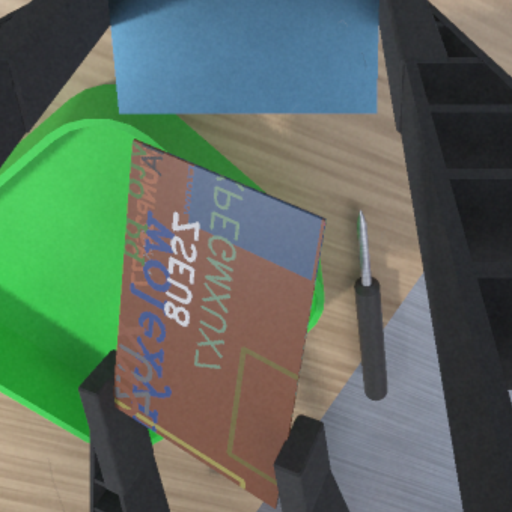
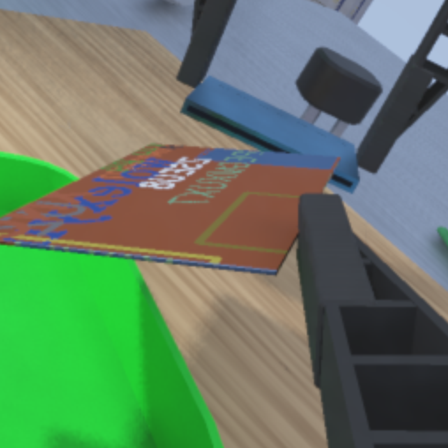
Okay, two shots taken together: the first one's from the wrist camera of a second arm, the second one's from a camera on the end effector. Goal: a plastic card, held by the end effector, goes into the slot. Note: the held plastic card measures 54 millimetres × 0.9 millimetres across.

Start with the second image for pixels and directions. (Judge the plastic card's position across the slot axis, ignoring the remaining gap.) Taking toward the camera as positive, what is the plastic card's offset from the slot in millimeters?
0.9 mm
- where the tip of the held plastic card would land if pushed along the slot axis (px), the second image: (249, 136)
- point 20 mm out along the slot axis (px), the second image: (264, 165)
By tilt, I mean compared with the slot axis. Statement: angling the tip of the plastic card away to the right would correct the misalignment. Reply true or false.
false
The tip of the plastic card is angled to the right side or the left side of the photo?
It is angled to the right side.
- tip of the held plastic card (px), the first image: (223, 176)
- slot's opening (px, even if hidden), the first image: (249, 108)
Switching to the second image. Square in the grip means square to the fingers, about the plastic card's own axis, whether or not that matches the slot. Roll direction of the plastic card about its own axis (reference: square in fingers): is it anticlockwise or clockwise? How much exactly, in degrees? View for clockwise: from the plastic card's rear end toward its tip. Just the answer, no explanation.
1° clockwise
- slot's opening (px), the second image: (270, 146)
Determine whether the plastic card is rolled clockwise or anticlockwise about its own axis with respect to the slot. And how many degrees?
24° anticlockwise
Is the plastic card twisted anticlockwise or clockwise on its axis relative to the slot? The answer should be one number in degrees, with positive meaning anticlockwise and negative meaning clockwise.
24
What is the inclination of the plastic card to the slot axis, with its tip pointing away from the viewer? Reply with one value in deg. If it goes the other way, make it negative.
1
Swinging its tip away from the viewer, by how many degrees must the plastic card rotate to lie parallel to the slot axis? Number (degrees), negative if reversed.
-1
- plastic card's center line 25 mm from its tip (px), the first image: (212, 265)
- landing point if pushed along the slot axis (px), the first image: (219, 108)
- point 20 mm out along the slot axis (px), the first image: (252, 185)
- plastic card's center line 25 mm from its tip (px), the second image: (218, 171)
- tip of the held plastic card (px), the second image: (243, 151)
